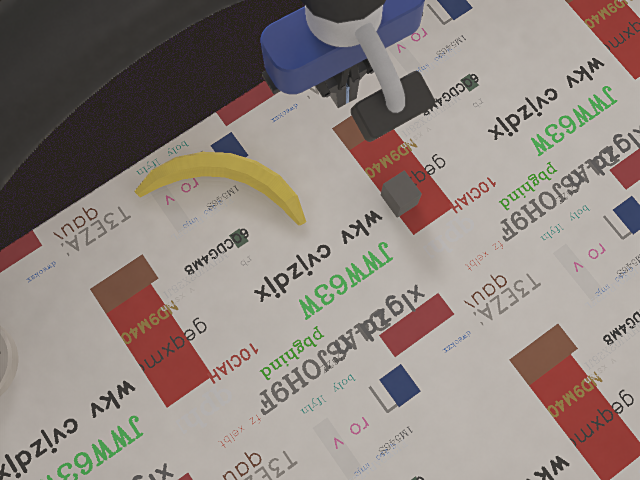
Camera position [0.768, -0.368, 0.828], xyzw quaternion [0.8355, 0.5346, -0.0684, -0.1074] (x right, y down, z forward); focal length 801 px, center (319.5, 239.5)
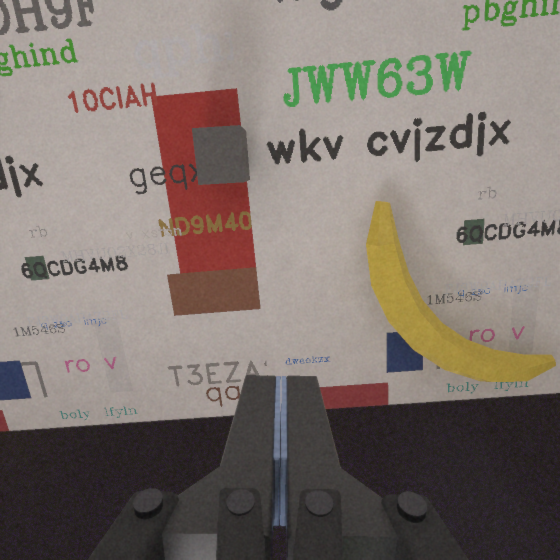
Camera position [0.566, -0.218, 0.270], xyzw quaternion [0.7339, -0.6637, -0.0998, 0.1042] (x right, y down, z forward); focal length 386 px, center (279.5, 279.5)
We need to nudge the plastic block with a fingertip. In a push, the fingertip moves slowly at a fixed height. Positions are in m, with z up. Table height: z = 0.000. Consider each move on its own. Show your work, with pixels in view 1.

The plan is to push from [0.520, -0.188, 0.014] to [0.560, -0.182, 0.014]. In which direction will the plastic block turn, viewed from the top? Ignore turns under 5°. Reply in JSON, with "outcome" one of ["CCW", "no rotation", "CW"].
Center of mass: [400, 194]
Path: [374, 160] to [396, 190]
The line of the push goes through the center of mass.
That leaves almost no lever to turn it.
Answer: {"outcome": "no rotation"}

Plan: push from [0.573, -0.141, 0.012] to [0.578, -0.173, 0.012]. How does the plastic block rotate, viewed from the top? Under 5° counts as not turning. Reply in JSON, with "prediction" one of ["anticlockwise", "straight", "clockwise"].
Center of mass: [400, 194]
Path: [434, 186] to [410, 202]
Looking along the push, its line passes 0.012 m left of the center of mass.
Pushing on the left turns it clockwise.
Answer: {"prediction": "clockwise"}

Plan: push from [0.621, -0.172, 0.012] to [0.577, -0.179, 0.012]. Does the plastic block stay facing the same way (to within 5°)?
Center of mass: [400, 194]
Path: [429, 237] to [405, 203]
The line of the push goes through the center of mass.
That leaves almost no lever to turn it.
Answer: Yes.

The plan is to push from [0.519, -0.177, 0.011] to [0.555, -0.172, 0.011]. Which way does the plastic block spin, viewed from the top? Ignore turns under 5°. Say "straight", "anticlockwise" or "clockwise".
Center of mass: [400, 194]
Path: [382, 156] to [402, 183]
Looking along the push, its line passes 0.010 m left of the center of mass.
Pushing on the left turns it clockwise.
Answer: clockwise

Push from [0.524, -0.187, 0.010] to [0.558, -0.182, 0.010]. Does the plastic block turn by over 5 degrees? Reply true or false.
Center of mass: [400, 194]
Path: [376, 164] to [395, 190]
The line of the push goes through the center of mass.
That leaves almost no lever to turn it.
Answer: false
